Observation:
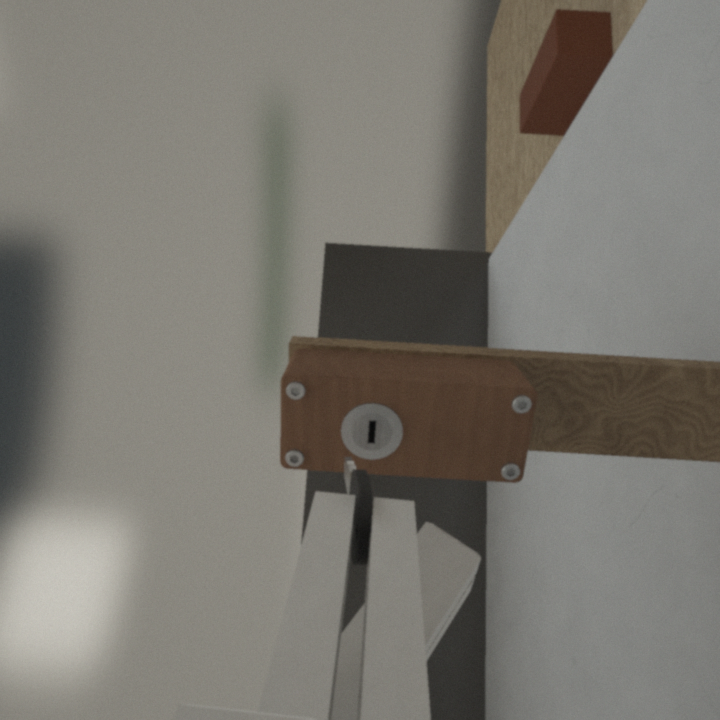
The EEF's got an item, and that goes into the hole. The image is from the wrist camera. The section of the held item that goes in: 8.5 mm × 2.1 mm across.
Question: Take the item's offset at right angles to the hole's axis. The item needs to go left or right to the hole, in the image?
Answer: Right
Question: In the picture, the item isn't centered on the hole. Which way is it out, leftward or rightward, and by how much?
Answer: Leftward, 7.6 mm
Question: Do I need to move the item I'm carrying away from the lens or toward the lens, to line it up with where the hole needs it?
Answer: I need to move it toward the lens.
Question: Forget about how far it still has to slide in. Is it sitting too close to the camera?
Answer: No
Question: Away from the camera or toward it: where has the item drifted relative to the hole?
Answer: Away from it
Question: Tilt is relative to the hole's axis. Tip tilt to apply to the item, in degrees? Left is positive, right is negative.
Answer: -8.5°
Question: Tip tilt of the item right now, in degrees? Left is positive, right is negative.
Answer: +8.5°
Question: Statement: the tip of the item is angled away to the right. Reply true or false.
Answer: false
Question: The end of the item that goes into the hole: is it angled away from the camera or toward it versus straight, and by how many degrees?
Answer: Away from the camera, 1.6°
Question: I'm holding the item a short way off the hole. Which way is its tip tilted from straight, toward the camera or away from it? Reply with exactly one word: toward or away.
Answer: away
